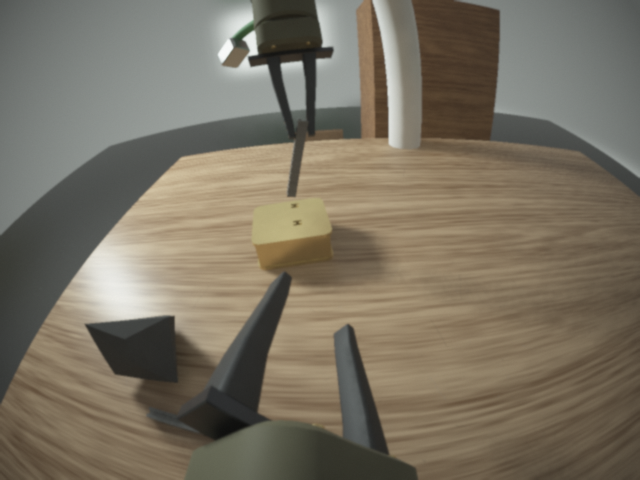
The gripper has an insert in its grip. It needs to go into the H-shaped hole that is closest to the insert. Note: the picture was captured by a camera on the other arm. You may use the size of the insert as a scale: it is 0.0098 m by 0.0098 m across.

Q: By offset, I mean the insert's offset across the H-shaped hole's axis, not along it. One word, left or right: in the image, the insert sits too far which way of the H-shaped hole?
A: left
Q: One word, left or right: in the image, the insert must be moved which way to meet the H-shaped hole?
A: right
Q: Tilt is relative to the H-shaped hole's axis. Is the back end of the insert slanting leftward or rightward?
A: It slants rightward.
